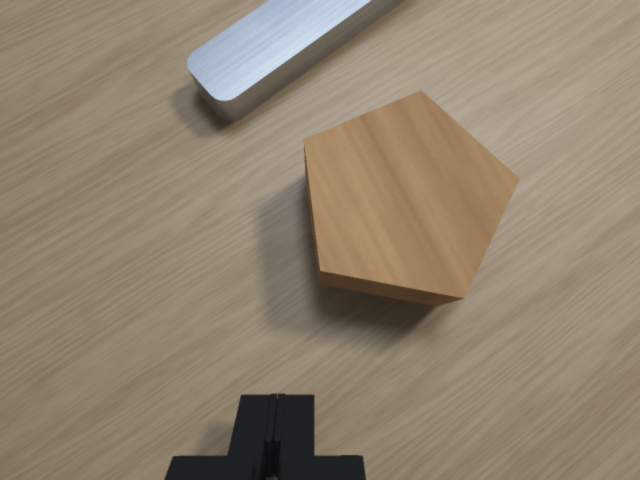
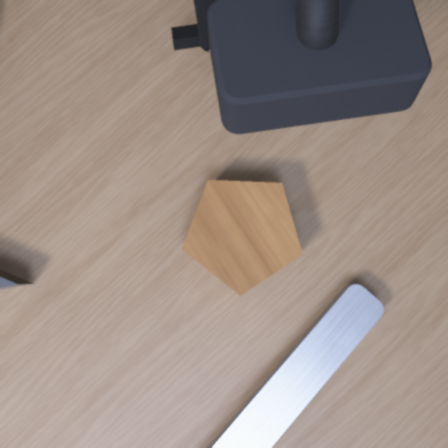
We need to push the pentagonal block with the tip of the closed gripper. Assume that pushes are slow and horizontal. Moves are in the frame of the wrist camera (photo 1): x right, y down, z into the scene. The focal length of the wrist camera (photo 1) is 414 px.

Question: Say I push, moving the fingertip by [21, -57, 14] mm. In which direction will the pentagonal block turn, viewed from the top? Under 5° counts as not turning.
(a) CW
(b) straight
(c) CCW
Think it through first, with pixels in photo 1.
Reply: The push goes from [278, 410] to [346, 220].
In photo 1, it goes mostly up.
The center of mass is at [397, 206].
The push's line passes left of the center of mass.
Pushing up, left of the center of mass, turns it clockwise.
Answer: a

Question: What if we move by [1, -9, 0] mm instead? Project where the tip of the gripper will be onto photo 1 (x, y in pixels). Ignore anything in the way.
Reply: [280, 379]

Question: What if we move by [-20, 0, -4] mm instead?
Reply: [207, 416]
